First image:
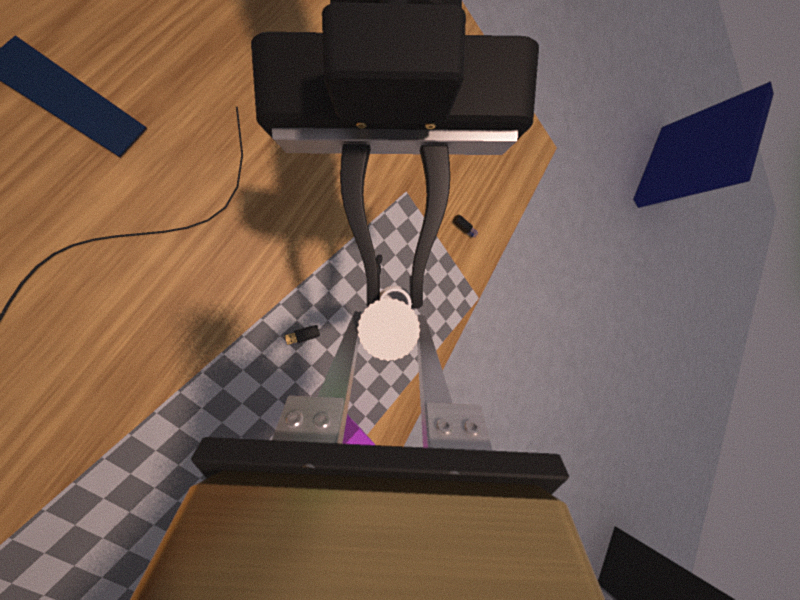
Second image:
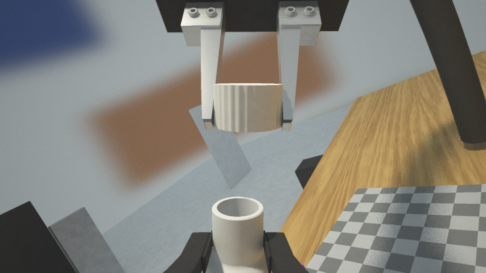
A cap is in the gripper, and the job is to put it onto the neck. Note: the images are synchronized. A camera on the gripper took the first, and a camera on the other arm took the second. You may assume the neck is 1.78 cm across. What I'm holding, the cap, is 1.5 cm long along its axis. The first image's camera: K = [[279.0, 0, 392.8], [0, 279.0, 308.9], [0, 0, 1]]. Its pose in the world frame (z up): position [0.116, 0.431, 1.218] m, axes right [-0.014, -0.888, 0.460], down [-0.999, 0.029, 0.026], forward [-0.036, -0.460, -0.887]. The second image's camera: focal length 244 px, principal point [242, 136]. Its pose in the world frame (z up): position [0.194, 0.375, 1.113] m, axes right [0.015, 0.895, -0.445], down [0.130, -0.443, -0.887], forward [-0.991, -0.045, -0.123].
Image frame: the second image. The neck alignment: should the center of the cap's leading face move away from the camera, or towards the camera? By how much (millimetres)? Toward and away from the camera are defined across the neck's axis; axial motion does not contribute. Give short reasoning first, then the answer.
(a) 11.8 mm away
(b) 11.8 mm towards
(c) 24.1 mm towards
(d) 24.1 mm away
Leading end at [247, 125], neck at [237, 206]
Gap along the axis ≈ 27.0 mm
Pushed straight on, it lands at [247, 193]
Its miss has a component of 13.2 px away from the camera
Scale that way ≈ 1.12 px/mm
Offset = 13.2 / 1.12 = 11.8 mm
Answer: b

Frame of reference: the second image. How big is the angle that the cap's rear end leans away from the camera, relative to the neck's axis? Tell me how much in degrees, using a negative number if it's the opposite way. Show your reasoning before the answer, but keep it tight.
If it were straight, the cap would be seen about 84° from end-on
It's seen about 79° from end-on
Its rear end leans 84 - 79 = 5° towards the camera, so its leading end points away from the camera
Answer: -5

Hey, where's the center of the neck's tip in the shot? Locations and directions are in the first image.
[395, 304]

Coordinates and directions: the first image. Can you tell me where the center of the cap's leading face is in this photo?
[388, 329]

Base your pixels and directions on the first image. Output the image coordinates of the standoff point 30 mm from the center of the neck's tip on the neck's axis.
[396, 303]

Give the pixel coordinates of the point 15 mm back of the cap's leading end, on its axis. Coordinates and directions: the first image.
[388, 329]

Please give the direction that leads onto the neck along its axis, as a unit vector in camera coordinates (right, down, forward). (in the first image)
[-0.02, -0.01, 1.00]

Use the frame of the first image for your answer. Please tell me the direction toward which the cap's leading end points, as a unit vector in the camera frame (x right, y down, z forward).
[-0.02, 0.07, 1.00]

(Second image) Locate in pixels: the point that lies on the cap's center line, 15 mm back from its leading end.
[248, 84]

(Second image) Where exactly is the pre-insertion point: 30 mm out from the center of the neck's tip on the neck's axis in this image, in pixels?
[237, 120]

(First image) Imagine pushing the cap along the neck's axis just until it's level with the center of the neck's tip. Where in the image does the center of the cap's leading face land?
[388, 325]

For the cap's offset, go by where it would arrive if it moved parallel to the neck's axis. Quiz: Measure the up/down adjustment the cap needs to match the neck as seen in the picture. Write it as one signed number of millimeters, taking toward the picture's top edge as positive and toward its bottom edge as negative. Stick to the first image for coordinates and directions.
+11.8 mm

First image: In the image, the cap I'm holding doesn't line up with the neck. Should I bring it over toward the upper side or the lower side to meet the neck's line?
upper
